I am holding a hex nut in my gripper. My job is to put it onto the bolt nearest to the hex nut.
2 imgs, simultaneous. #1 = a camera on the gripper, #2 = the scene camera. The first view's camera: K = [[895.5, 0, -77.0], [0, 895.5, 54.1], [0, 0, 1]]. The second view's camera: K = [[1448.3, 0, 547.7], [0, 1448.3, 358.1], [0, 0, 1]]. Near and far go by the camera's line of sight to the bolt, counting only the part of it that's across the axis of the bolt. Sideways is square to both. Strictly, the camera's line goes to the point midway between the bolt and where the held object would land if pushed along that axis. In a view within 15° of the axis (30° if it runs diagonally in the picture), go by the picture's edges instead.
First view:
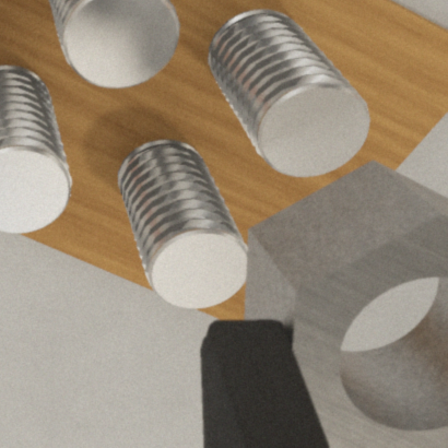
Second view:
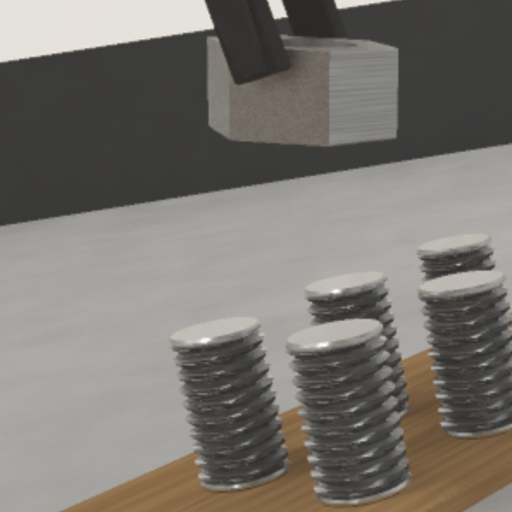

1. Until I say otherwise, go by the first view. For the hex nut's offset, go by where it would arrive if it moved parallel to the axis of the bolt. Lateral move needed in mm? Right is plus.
6.7 mm
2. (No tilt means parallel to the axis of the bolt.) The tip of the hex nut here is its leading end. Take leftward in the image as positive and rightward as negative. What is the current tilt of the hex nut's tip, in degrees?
7°
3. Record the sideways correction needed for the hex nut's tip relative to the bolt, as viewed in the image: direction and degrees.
Right, 7°
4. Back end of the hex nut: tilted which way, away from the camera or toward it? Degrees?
Toward the camera, 9°
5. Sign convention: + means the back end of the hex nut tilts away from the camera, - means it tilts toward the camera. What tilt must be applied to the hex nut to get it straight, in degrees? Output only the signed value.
+9
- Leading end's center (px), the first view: [361, 284]
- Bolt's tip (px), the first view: [314, 133]
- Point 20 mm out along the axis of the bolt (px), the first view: [363, 200]
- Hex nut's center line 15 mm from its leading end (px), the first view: [418, 346]
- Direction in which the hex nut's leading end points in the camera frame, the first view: [0.01, -0.26, 0.97]
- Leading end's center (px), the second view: [302, 132]
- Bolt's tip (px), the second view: [333, 331]
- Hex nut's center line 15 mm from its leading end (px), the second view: [302, 53]
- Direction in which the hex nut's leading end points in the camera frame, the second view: [-0.05, 0.96, 0.28]
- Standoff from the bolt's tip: 37.9 mm
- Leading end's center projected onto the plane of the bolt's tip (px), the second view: [338, 322]
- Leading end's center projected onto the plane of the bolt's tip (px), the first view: [269, 138]
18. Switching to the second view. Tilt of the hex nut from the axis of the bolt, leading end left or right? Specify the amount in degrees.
Left, 11 degrees
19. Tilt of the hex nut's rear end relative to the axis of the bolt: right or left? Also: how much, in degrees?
Right, 11 degrees
